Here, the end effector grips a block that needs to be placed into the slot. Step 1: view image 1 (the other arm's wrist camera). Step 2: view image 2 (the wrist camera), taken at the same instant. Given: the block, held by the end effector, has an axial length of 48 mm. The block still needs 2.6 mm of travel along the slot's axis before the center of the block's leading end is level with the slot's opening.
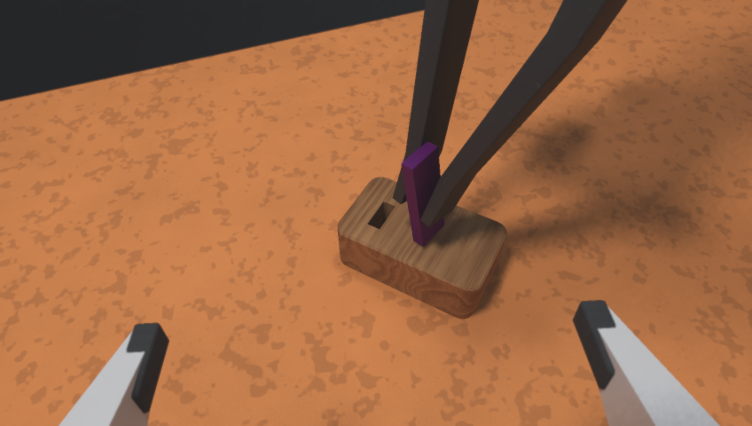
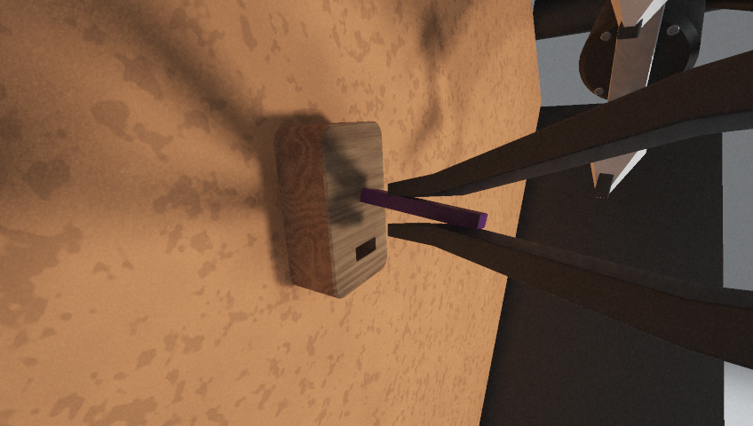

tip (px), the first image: (429, 233)
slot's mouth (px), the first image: (381, 215)
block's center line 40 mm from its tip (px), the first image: (421, 169)
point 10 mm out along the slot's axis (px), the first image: (381, 201)
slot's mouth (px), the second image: (366, 248)
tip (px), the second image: (369, 195)
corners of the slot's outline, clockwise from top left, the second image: (355, 248), (375, 236), (376, 249), (356, 262)
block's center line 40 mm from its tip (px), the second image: (461, 216)
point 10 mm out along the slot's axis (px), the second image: (385, 252)
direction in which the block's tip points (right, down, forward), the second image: [-0.86, -0.22, 0.45]
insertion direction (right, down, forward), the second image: [-0.84, -0.10, 0.54]
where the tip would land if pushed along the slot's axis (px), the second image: (364, 194)
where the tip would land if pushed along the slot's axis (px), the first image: (428, 236)

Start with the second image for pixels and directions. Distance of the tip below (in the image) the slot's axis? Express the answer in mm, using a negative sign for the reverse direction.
-23.4

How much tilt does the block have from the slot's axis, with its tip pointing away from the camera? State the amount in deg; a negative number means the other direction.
-6

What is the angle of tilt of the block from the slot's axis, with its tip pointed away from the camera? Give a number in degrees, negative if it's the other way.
-6

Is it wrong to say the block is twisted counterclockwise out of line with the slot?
Yes

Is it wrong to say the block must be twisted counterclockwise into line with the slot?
No

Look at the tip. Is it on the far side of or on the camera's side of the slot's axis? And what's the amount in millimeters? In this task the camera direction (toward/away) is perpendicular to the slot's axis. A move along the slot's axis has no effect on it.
camera's side, 7.8 mm

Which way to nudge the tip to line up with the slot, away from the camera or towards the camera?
away
